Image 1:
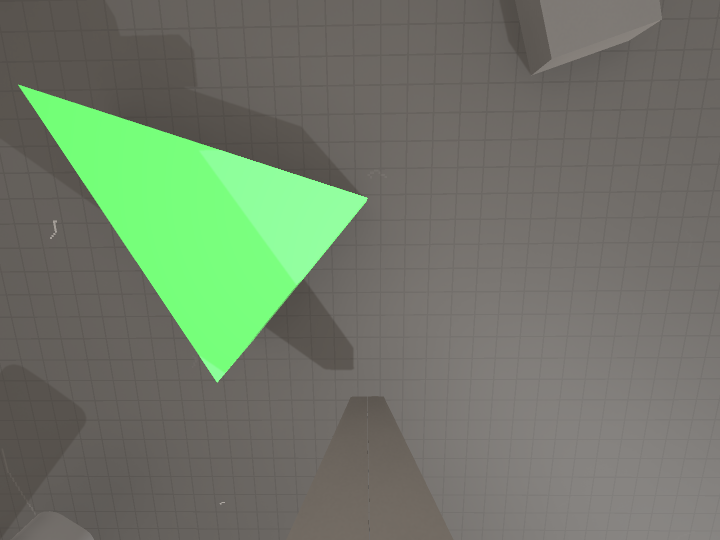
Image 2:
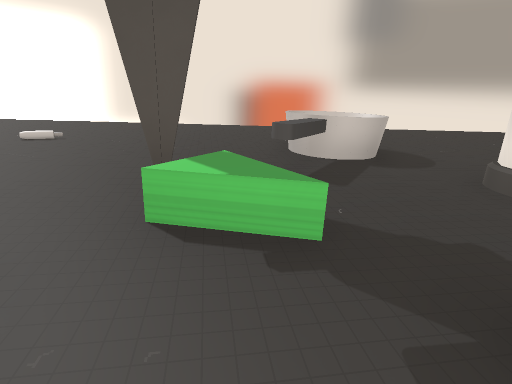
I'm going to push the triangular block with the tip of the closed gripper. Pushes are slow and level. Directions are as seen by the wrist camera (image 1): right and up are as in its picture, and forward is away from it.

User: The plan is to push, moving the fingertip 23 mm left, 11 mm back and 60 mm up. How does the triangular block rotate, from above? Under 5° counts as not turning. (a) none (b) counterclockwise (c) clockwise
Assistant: b

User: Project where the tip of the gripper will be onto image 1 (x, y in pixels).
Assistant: (298, 239)

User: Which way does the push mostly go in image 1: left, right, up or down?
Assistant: up

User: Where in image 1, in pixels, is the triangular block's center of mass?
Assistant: (227, 227)

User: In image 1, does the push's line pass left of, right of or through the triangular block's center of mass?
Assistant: Right of it

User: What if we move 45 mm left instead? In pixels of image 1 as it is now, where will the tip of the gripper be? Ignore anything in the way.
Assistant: (243, 405)
